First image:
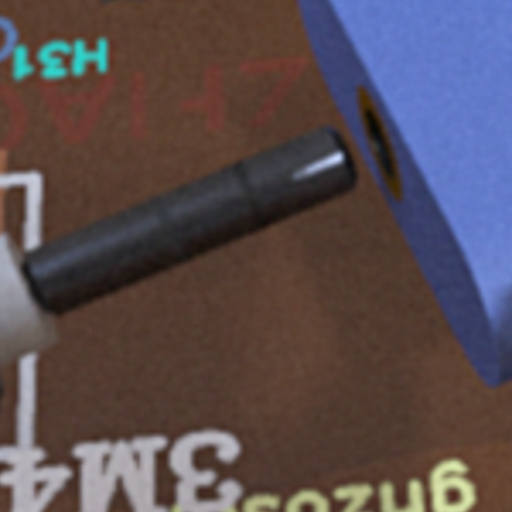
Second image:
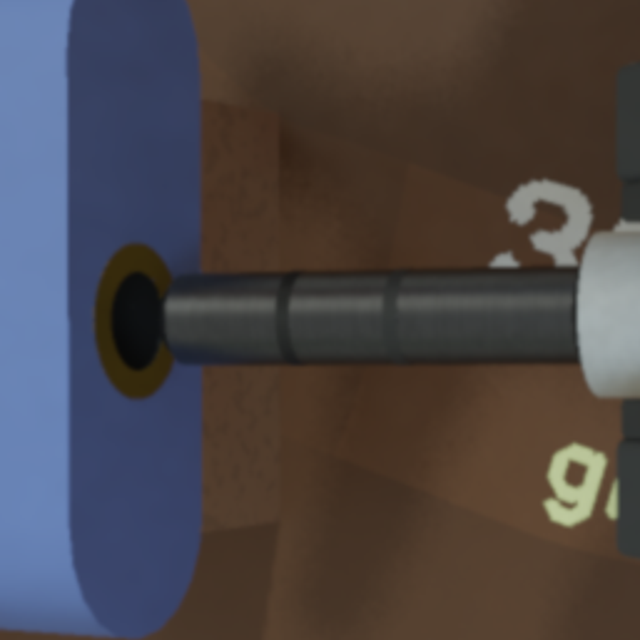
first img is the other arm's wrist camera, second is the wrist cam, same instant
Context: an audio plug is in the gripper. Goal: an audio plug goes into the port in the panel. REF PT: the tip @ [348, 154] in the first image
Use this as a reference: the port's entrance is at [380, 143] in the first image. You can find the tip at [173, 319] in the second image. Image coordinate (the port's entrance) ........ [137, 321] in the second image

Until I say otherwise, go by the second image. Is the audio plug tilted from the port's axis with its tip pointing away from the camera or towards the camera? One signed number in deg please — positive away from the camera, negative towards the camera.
-6
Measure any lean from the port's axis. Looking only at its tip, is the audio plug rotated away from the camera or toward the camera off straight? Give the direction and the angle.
Toward the camera, 6°
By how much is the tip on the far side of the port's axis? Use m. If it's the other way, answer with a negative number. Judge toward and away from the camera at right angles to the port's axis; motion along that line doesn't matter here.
-0.0001
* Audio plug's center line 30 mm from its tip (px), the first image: [31, 288]
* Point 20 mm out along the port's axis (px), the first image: [166, 218]
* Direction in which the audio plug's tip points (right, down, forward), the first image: [0.91, -0.41, 0.11]
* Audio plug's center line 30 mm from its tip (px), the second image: [600, 314]
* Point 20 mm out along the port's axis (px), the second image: [396, 317]
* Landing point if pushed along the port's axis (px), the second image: [136, 320]
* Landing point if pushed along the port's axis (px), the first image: [380, 143]
